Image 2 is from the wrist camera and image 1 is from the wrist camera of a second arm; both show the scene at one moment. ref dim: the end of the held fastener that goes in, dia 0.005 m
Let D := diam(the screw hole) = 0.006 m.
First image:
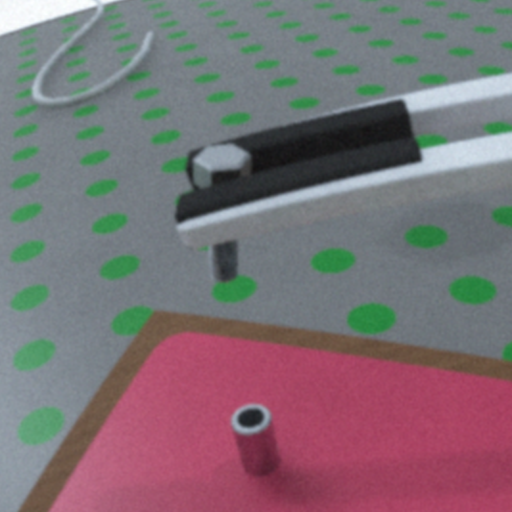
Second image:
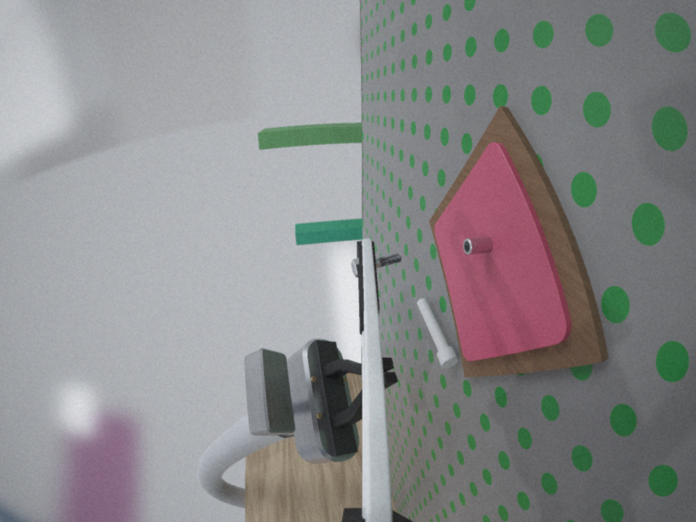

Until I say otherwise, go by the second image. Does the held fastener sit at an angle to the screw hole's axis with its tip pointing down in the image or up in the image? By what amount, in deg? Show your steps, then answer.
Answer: Tip at [399, 257]
20 mm back along its center line: [361, 267]
If it were straight, that would be at [359, 261]
The difference has a component of 5.7 px down in the image
At about 2.13 px/mm, that's 5.7 / 2.13 = 2.7 mm
Its tail end leans asin(2.7 / 20) = 8° that way, so its tip points up in the image
=> 8° up

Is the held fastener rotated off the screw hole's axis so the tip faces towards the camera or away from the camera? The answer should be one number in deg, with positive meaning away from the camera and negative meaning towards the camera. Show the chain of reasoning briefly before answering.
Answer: If it were straight, the held fastener would be seen about 73° from end-on
It's seen about 68° from end-on
Its tail end leans 73 - 68 = 5° towards the camera, so its tip points away from the camera
=> 5

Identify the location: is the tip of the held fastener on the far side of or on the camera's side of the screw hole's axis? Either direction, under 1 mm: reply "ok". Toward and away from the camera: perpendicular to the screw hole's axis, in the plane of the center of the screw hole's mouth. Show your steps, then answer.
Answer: The second image: tip at [399, 257], screw hole at [466, 246]
The first image: tip at [223, 274], screw hole at [250, 417]
Let g be the gap along the axis, d the offset away from the second image's camera, and s the offset downward in the second image
s ≈ 2.2 mm
In the second image it looks 32.9 mm out along the axis: 0.86 g + 0.51 d = 32.9
In the first image it looks 25.4 mm out along the axis: 0.71 g - 0.42 d - 0.57 s = 25.4
Solving: g = 37.9 mm, d = 0.6 mm
=> ok

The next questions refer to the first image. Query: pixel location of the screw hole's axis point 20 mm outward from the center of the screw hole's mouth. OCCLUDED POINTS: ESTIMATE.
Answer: [234, 346]

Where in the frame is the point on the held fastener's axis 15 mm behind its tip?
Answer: [222, 202]

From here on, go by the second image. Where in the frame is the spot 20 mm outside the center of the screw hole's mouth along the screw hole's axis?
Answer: [433, 249]

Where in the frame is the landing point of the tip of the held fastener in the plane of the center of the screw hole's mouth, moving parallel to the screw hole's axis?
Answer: [466, 250]

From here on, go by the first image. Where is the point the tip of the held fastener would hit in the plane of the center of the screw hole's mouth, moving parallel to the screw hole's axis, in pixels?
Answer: [257, 423]

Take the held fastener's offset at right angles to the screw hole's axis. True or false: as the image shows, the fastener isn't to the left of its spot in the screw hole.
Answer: True

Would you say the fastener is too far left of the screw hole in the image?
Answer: No
